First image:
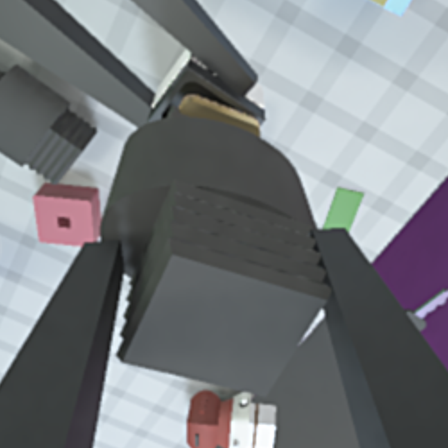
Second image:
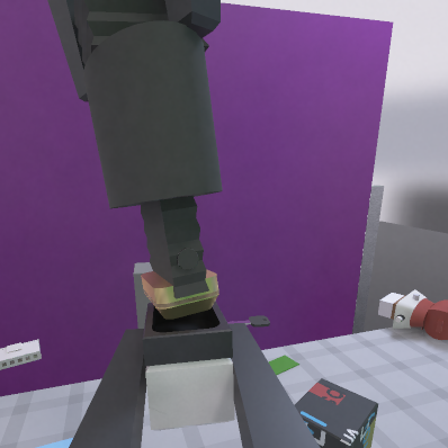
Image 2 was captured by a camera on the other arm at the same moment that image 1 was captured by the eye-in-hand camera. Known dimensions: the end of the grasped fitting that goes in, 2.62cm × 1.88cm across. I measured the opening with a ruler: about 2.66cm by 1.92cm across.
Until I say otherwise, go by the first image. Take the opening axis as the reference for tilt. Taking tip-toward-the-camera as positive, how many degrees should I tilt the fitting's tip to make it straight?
4.6 degrees

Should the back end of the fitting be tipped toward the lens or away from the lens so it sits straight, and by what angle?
Away from the lens, 4.6°

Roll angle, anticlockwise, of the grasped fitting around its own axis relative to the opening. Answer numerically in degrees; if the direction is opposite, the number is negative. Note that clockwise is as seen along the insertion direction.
13.2

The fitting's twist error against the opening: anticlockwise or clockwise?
The twist error is anticlockwise.

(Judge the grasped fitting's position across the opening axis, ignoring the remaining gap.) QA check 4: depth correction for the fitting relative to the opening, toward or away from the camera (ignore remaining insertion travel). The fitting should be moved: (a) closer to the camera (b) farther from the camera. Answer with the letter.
a

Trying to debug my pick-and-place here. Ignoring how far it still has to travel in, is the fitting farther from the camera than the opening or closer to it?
Farther

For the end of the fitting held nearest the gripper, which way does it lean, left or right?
right

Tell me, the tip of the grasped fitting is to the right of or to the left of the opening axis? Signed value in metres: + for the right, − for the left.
0.0024

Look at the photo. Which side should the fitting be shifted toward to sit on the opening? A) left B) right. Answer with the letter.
A

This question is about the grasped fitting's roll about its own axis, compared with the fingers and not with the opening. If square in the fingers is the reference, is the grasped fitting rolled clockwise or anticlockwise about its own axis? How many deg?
24.6 degrees clockwise

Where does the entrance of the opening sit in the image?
(206, 120)

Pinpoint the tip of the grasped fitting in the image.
(213, 126)

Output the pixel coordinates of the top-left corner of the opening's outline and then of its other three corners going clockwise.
(189, 76), (256, 121), (222, 160), (156, 119)

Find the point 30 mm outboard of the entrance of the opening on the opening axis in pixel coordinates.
(201, 170)

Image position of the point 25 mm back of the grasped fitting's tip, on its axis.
(215, 162)

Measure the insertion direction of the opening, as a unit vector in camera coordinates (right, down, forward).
[-0.02, -0.50, 0.86]

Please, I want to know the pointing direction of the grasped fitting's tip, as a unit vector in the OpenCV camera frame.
[-0.08, -0.44, 0.90]

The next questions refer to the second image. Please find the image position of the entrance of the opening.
(184, 314)

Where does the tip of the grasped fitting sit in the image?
(181, 305)

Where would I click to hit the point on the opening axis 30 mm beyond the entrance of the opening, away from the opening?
(177, 216)

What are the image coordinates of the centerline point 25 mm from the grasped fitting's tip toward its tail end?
(168, 226)

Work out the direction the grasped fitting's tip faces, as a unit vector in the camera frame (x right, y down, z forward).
[0.14, 0.97, 0.21]

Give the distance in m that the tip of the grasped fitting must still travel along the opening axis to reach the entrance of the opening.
0.0022 m

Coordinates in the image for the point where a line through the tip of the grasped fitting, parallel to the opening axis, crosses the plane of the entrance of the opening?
(181, 312)

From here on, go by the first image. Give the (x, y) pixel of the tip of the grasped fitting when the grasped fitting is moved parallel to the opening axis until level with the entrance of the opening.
(213, 123)
